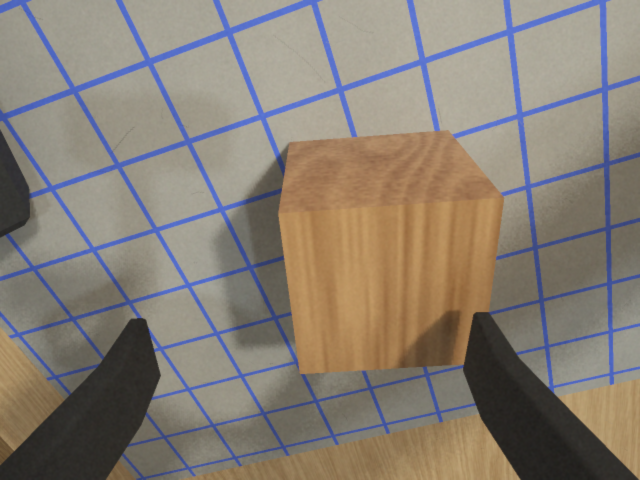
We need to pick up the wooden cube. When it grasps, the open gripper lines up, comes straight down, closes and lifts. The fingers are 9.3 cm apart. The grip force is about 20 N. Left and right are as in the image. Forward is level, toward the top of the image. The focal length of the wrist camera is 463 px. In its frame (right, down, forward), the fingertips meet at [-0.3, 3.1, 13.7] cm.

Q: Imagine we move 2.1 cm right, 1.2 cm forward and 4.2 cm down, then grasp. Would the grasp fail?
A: No.

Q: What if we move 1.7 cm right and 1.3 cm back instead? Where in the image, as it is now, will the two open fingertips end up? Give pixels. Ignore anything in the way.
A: [215, 379] and [514, 374]

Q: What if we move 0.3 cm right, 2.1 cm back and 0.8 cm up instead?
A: [167, 420] and [472, 415]
